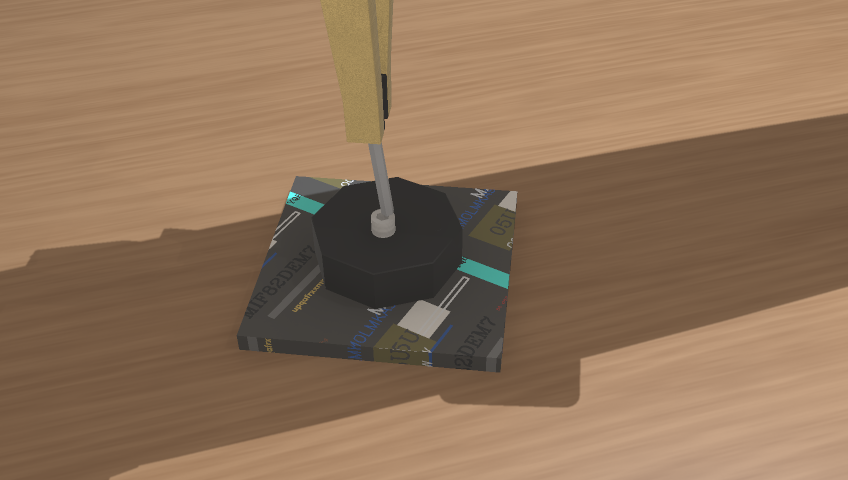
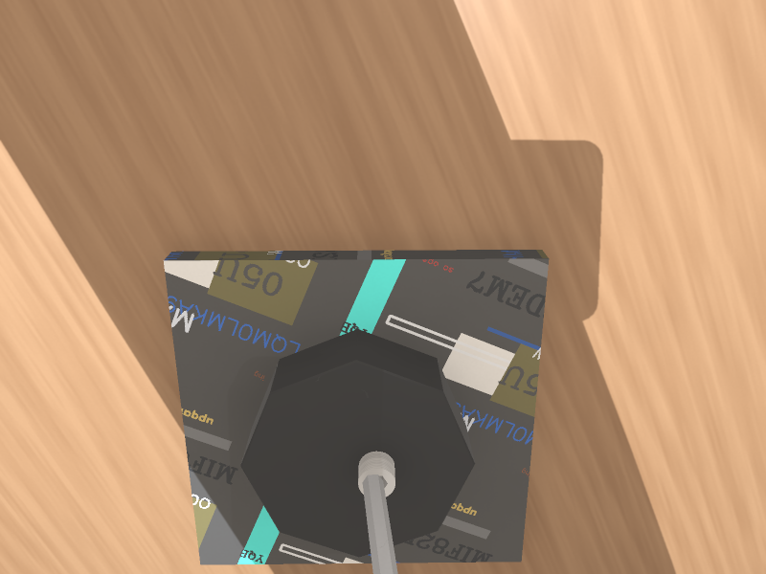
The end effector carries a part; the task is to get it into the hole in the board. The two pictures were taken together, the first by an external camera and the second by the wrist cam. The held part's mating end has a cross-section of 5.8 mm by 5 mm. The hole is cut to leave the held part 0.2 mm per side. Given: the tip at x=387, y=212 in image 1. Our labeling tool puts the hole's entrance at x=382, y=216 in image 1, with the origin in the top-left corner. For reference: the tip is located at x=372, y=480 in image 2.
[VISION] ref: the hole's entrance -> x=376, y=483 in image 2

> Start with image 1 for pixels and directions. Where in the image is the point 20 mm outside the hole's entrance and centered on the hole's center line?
x=380, y=180
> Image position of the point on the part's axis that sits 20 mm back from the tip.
x=381, y=178
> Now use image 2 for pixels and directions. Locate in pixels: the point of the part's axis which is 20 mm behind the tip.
x=380, y=535
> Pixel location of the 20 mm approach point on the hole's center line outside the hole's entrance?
x=377, y=533
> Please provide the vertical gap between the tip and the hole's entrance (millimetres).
1.5 mm
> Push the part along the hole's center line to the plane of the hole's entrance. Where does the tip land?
x=372, y=477
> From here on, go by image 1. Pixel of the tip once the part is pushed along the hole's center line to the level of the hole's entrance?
x=387, y=215
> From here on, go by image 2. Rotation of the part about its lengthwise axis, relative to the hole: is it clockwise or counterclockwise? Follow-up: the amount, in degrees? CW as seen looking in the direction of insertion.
0°
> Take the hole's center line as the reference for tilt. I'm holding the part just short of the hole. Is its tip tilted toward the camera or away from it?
Toward the camera.
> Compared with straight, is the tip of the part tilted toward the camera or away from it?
The tip is tilted 5° toward the camera.
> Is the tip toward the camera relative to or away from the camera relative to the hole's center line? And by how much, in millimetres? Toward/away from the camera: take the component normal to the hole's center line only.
Toward, 2.1 mm
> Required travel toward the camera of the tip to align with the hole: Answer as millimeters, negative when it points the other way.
-2.1
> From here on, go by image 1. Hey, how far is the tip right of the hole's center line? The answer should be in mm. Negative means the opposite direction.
2.3
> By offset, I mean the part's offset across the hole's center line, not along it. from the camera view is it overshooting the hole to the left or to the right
to the right
